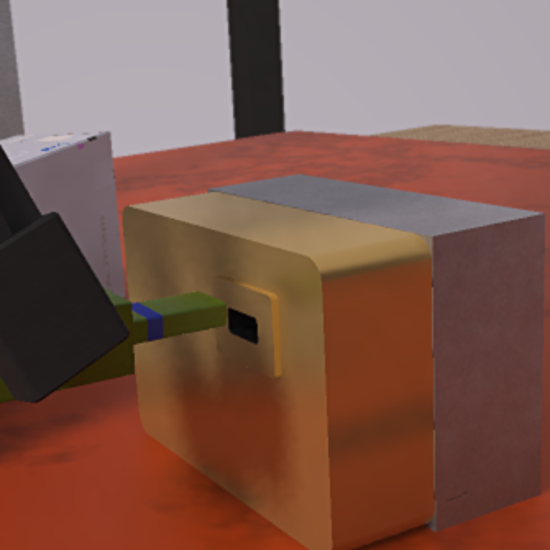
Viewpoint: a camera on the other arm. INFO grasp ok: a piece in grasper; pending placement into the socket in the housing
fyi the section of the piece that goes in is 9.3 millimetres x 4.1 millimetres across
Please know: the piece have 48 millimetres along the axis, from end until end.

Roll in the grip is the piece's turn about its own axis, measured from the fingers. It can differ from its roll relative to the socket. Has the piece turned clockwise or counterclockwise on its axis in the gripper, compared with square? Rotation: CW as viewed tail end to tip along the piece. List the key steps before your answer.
Across its tip, its midline runs from [212, 296] to [213, 318]
Square in the fingers, that would run from [210, 296] to [214, 319]
So it's rolled about 16° clockwise
So: Clockwise

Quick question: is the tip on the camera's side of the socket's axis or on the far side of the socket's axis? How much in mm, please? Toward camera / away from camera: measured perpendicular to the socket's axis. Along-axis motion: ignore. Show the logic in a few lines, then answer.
Tip at [212, 307], socket at [242, 325]
Gap along the axis ≈ 6.2 mm
Pushed straight in, it lands at [244, 301]
Its miss has a component of 7.0 px towards the camera
Scale that way ≈ 2.81 px/mm
Offset = 7.0 / 2.81 = 2.5 mm
So: Camera's side, 2.5 mm

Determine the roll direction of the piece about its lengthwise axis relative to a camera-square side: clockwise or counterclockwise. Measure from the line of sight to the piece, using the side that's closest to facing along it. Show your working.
Across its tip, its midline runs from [212, 296] to [213, 318]
Square to the camera, that would run from [210, 296] to [215, 319]
So it's rolled about 20° clockwise
So: Clockwise

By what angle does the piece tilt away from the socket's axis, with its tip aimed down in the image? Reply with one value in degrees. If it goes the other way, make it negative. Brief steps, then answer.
Tip at [212, 307]
10 mm back along its center line: [161, 318]
If it were straight, that would be at [160, 319]
The difference has a component of 1.0 px up in the image
At about 6.04 px/mm, that's 1.0 / 6.04 = 0.2 mm
Its tail end leans asin(0.2 / 10) = 1° that way, so its tip points down in the image
So: 1

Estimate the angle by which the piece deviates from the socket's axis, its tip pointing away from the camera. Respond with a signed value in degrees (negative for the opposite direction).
2

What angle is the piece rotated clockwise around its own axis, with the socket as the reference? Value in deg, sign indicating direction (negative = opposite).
2
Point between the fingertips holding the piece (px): [43, 367]
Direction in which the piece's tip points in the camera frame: [0.88, -0.16, 0.44]
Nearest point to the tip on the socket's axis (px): [211, 332]
